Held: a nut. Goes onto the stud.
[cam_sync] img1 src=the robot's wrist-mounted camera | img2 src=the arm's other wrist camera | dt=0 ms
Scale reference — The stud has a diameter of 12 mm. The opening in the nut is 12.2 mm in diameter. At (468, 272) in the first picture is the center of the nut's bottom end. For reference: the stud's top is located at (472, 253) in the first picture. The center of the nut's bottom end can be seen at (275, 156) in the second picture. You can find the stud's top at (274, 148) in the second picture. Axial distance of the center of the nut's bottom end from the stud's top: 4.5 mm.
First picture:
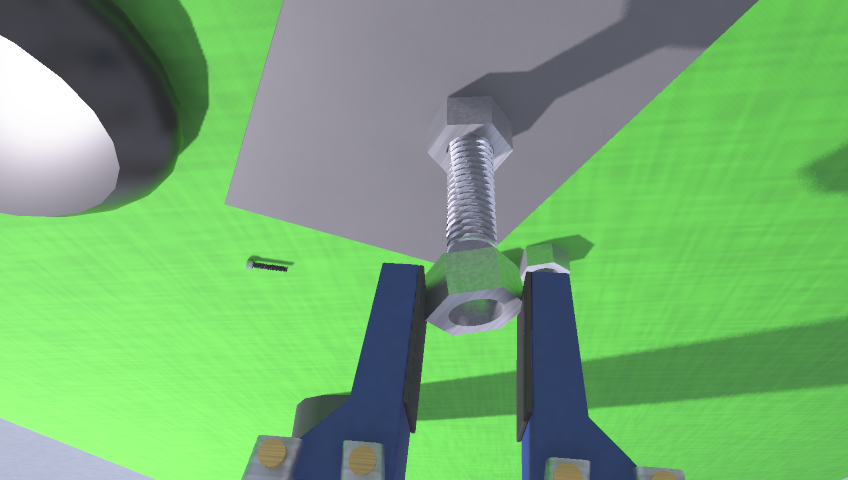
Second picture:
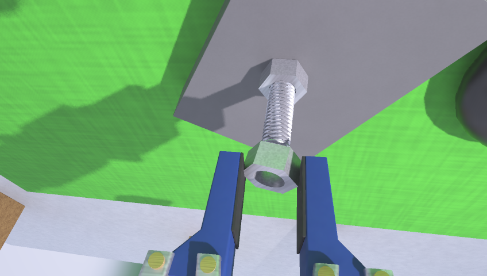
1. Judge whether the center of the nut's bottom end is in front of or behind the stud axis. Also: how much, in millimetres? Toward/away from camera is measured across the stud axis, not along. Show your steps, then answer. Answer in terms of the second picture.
The second picture: leading end at (275, 156), stud at (274, 148)
The first picture: leading end at (468, 272), stud at (472, 253)
Let g be the gap along the axis, d the offset away from the second picture's camera, and s the offset to the right in the second picture
s ≈ 0.7 mm
In the second picture it looks 3.1 mm out along the axis: 0.85 g + 0.53 d = 3.1
In the first picture it looks 4.4 mm out along the axis: 0.84 g - 0.54 d - 0.04 s = 4.4
Solving: g = 4.4 mm, d = -1.3 mm
Answer: In front, 1.3 mm
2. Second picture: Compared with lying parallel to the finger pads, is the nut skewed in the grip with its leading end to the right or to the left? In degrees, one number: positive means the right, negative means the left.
12
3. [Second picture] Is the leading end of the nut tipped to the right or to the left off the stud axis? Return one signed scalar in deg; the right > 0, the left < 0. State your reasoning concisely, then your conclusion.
Leading end at (275, 156)
10 mm back along its center line: (268, 179)
If it were straight, that would be at (272, 179)
The difference has a component of 3.9 px to the left
At about 2.69 px/mm, that's 3.9 / 2.69 = 1.4 mm
Its rear end leans asin(1.4 / 10) = 8° that way, so its leading end points to the right
Answer: 8
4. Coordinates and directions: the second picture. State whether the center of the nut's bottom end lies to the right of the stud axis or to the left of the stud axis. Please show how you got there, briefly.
Leading end at (275, 156), stud at (274, 148)
Gap along the axis ≈ 4.5 mm
Pushed straight on, it lands at (276, 147)
Its miss has a component of 1.7 px to the right
Scale that way ≈ 2.51 px/mm
Offset = 1.7 / 2.51 = 0.7 mm
Answer: Right
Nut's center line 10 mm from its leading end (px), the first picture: (476, 312)
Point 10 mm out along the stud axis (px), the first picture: (472, 291)
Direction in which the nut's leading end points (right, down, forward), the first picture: [-0.12, -0.81, 0.57]
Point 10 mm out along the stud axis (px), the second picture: (272, 170)
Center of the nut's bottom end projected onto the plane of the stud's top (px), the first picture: (468, 256)
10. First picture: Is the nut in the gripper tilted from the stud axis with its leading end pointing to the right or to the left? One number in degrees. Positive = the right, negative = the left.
-8
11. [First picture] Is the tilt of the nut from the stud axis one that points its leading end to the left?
Yes
